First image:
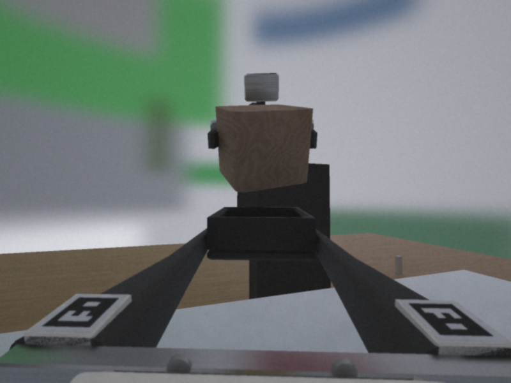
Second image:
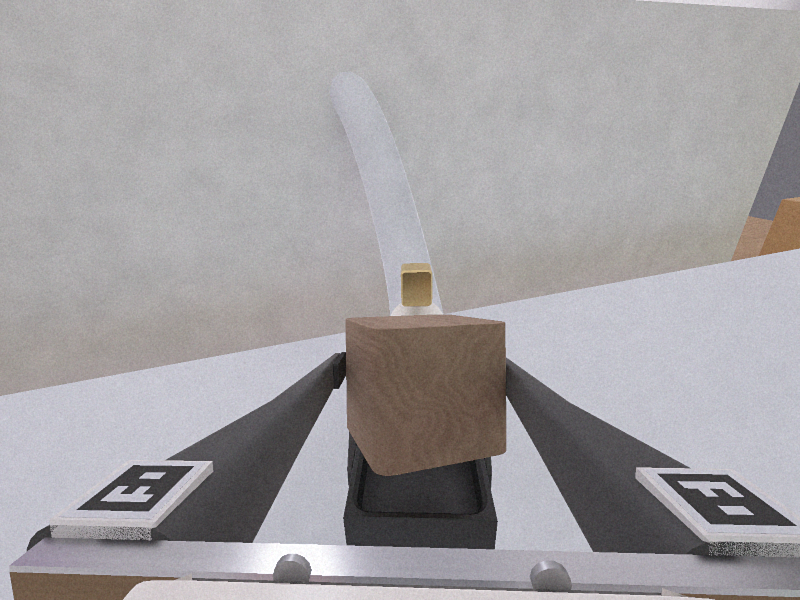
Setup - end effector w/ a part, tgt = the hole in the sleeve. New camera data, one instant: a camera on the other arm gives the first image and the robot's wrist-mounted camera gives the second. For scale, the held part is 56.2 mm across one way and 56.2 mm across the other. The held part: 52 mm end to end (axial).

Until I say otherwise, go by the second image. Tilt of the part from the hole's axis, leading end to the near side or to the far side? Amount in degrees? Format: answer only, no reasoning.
22° to the near side
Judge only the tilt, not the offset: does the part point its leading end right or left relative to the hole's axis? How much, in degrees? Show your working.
Leading end at (420, 436)
50 mm back along its center line: (418, 323)
If it were straight, that would be at (419, 337)
The difference has a component of 0.7 px left
At about 2.41 px/mm, that's 0.7 / 2.41 = 0.3 mm
Its tail end leans asin(0.3 / 50) = 0° that way
=> 0°
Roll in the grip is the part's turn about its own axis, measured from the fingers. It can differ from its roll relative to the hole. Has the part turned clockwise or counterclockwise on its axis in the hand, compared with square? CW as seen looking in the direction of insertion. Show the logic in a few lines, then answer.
Across its leading end, its midline runs from (357, 446) to (475, 427)
Square in the fingers, that would run from (357, 436) to (484, 437)
So it's rolled about 23° counterclockwise
=> Counterclockwise
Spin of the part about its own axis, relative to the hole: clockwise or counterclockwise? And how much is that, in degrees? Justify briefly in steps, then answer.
Across its leading end, its midline runs from (357, 446) to (475, 427)
Matched to the hole, that would run from (357, 436) to (484, 437)
So it's rolled about 23° counterclockwise
=> 23° counterclockwise
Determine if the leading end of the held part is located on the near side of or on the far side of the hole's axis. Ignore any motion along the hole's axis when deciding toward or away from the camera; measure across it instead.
Near side
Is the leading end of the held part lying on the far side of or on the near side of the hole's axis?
Near side
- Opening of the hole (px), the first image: (261, 211)
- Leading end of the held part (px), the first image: (260, 175)
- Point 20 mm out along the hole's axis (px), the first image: (261, 184)
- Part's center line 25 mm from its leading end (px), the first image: (260, 144)
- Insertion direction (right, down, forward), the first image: [0.00, 1.00, 0.01]
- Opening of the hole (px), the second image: (418, 457)
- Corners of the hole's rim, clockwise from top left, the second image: (369, 417), (468, 418), (485, 510), (354, 507)
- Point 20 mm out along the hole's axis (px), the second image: (418, 426)
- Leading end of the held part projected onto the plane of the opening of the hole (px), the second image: (420, 481)
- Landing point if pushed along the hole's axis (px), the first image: (260, 209)
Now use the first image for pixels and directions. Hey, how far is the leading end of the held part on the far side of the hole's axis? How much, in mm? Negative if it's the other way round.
14.2
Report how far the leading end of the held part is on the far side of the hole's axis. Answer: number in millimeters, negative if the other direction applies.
14.2
